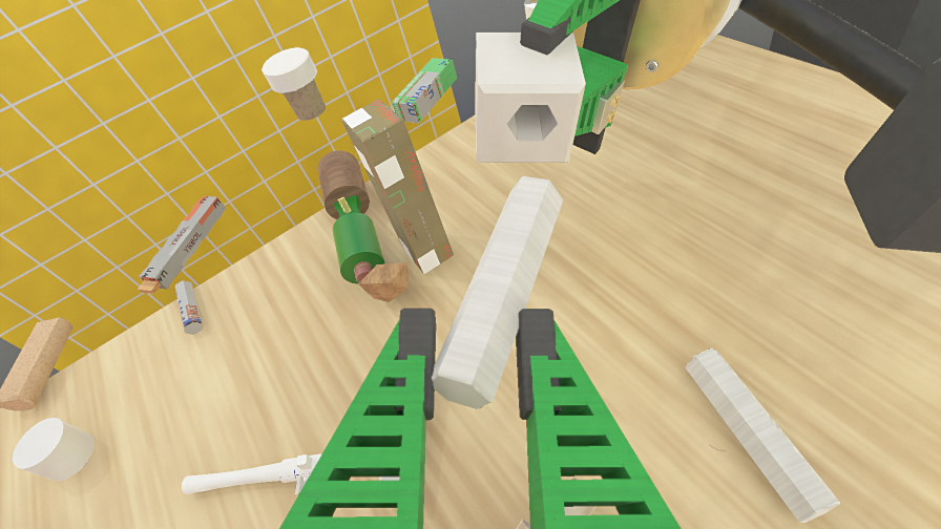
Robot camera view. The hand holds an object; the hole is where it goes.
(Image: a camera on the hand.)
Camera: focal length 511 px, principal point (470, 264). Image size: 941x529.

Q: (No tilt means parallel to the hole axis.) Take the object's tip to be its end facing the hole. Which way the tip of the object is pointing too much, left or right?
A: It points too much to the right.
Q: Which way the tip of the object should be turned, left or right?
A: It should be turned to the left.
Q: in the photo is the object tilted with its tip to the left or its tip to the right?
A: right
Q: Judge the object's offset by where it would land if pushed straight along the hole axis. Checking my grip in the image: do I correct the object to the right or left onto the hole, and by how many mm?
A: Right, 1.2 mm
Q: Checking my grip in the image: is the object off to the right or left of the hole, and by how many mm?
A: Left, 1.2 mm
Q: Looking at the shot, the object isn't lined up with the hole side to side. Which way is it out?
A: Left
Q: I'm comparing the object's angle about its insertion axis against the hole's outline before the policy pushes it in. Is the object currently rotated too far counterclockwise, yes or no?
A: Yes.
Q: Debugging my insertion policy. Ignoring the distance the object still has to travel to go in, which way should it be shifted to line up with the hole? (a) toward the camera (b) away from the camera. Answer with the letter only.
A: b
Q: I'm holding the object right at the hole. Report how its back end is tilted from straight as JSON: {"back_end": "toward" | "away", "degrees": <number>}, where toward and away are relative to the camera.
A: {"back_end": "toward", "degrees": 4.3}
